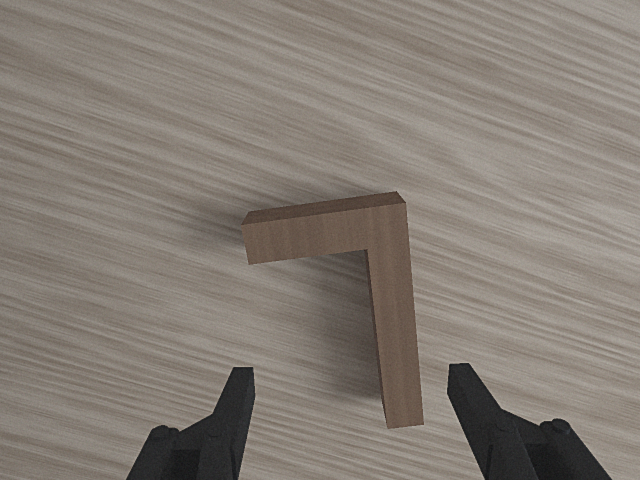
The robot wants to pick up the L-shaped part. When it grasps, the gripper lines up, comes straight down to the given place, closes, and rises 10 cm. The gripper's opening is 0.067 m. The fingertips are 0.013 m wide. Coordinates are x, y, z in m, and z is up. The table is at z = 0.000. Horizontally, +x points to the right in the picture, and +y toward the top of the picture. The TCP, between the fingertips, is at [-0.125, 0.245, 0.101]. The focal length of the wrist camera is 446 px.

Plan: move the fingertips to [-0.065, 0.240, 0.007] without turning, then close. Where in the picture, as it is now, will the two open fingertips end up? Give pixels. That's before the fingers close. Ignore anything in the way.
[385, 284] and [507, 282]

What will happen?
A finger hits the L-shaped part on the way in.

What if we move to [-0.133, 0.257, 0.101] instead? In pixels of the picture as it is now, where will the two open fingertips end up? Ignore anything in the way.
[228, 352] and [426, 349]

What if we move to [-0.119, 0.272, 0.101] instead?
[267, 311] and [472, 307]

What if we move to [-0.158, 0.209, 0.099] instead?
[172, 461] and [350, 458]

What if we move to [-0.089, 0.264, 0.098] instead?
[357, 328] and [554, 325]

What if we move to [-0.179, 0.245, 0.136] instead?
[35, 463] and [284, 459]

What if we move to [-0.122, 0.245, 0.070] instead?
[271, 335] and [433, 333]

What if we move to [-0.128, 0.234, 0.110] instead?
[243, 427] and [444, 424]

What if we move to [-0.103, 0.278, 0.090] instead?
[316, 282] and [509, 279]
